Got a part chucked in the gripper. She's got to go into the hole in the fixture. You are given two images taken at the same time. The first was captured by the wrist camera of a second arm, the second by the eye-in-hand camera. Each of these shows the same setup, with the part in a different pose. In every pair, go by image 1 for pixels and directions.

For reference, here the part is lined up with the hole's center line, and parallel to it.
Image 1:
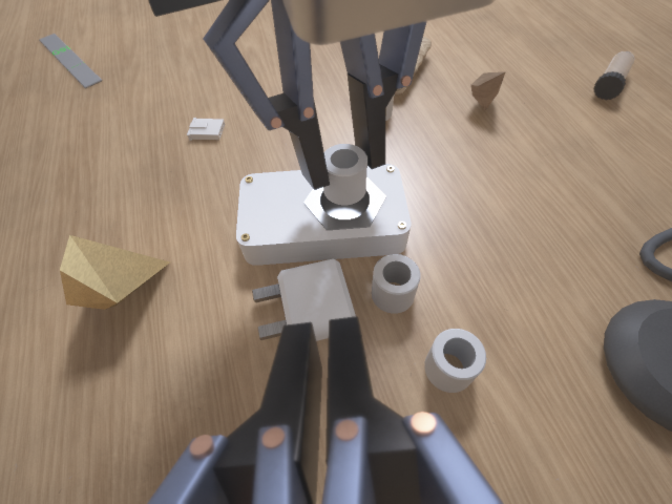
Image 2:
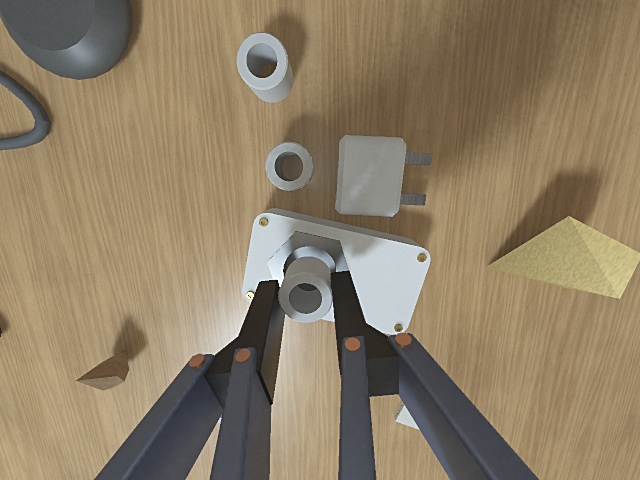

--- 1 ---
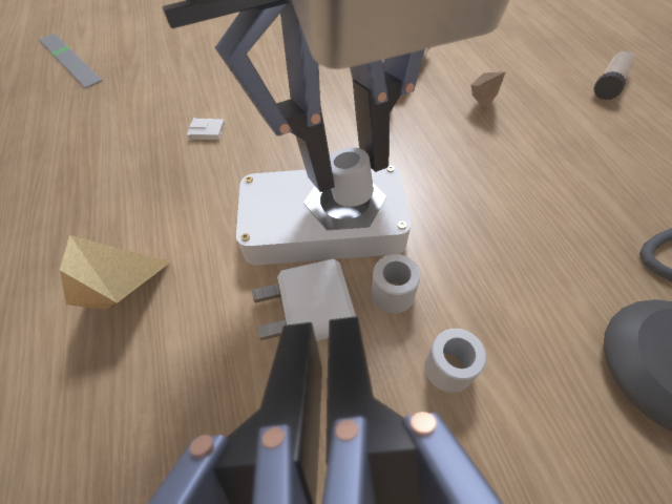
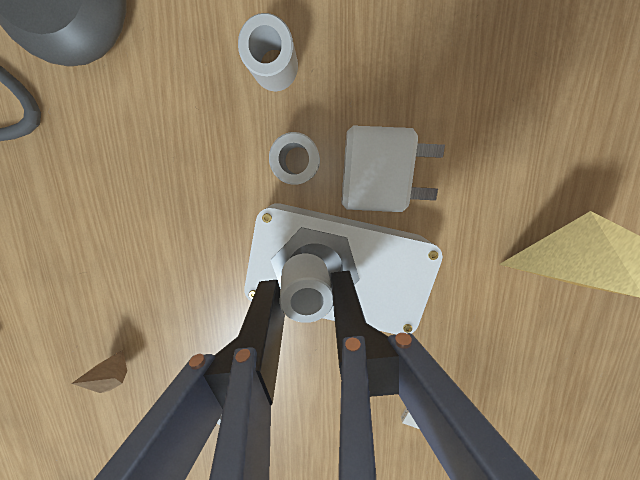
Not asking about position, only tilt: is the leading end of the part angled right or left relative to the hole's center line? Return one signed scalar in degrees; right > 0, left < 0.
9.1
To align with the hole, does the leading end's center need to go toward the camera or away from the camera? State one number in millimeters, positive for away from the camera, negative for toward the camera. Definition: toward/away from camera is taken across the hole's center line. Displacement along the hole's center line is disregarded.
-2.5
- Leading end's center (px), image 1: (353, 192)
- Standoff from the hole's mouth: 3.4 mm

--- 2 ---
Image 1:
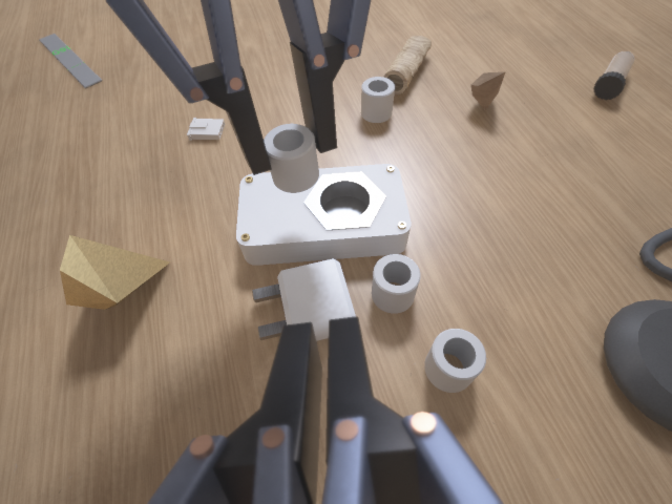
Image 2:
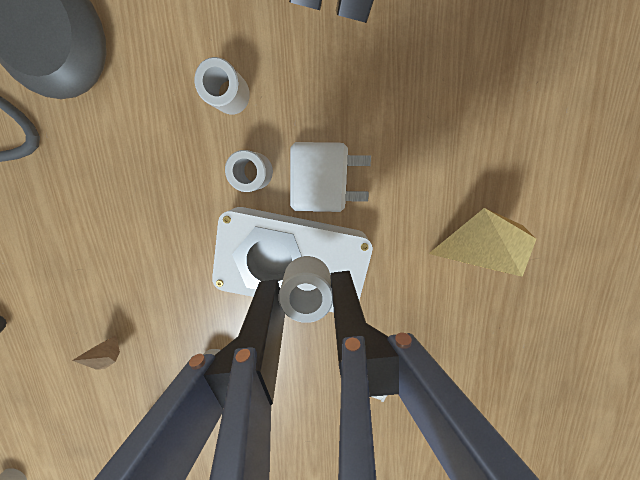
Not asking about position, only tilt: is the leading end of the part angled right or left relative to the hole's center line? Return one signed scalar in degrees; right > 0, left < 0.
1.9
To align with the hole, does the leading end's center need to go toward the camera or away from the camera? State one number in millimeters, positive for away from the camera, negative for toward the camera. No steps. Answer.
7.3
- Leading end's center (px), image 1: (295, 174)
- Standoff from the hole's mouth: 30.3 mm

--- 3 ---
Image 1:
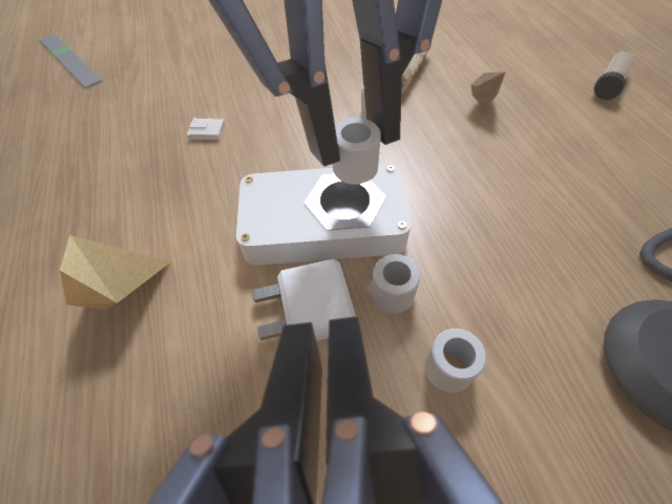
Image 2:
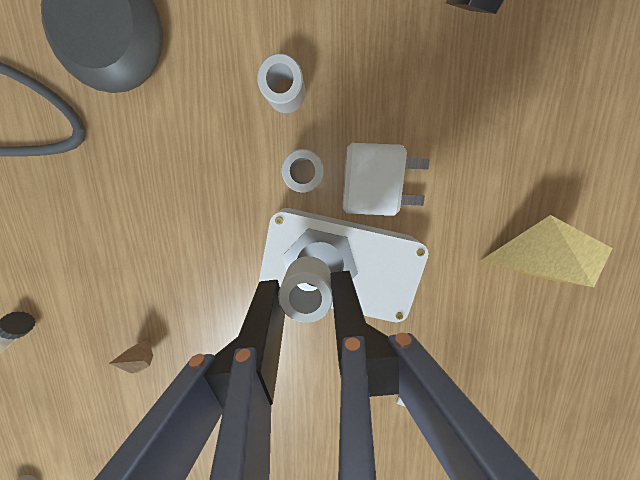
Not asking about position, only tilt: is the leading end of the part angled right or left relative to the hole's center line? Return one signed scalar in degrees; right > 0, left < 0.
0.0
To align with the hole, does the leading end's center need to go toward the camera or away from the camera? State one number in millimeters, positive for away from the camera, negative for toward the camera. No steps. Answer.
0.2
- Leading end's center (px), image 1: (355, 167)
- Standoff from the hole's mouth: 25.6 mm
